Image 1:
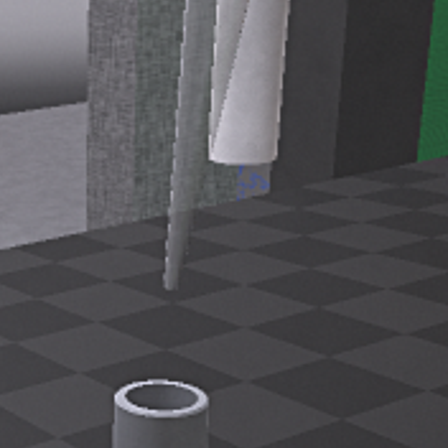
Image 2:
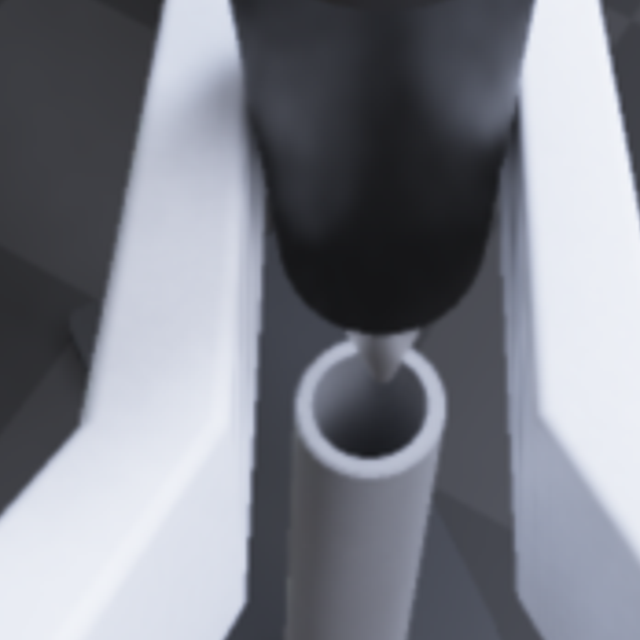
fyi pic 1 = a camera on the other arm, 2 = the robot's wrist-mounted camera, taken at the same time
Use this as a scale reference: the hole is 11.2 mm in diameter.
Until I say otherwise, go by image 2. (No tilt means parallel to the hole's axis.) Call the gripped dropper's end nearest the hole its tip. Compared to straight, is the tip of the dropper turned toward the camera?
No

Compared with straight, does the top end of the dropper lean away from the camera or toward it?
toward

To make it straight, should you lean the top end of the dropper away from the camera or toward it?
away

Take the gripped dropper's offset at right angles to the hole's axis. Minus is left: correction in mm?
-0.8 mm

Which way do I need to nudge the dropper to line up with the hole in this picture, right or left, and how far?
Left, 0.8 mm

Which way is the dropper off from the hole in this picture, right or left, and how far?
Right, 0.8 mm

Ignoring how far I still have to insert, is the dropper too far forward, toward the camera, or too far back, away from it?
It's too far forward.

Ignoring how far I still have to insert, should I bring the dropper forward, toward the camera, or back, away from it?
I should bring it back.

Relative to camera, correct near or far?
Far
